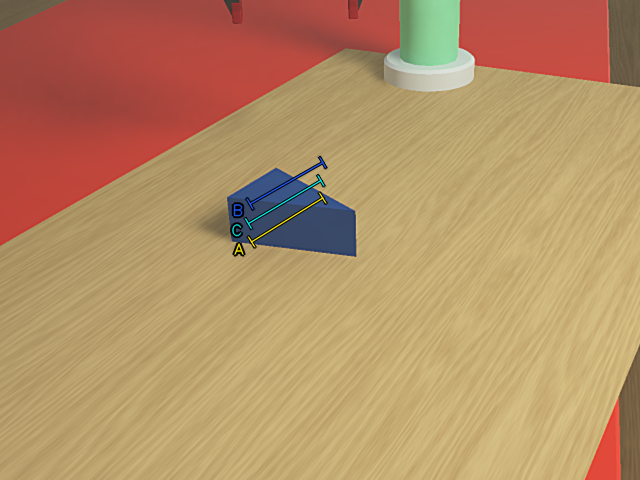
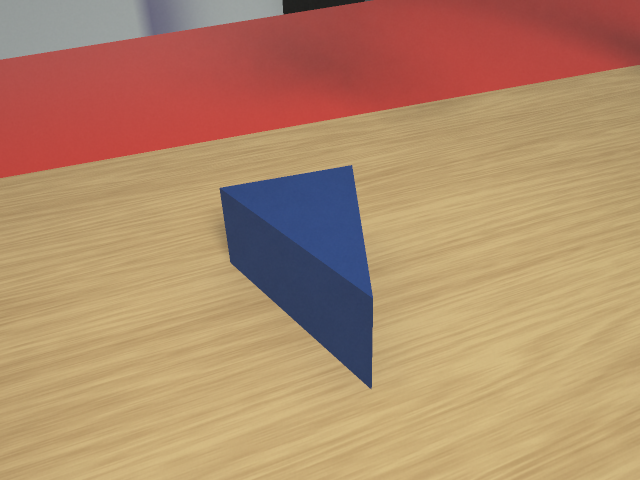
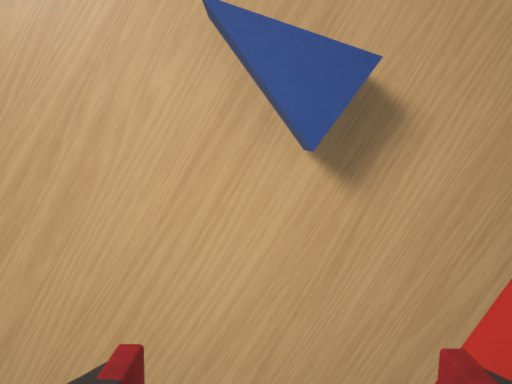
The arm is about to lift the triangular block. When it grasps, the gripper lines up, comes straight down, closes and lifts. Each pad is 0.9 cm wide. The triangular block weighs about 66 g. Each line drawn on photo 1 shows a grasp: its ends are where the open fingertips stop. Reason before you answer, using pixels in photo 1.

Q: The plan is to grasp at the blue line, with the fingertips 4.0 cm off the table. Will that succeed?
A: Open fingertips: [250, 203] and [322, 162]
Way in: clear.
Between the pads: nothing. They close 0.6 cm short of it.
Answer: No.
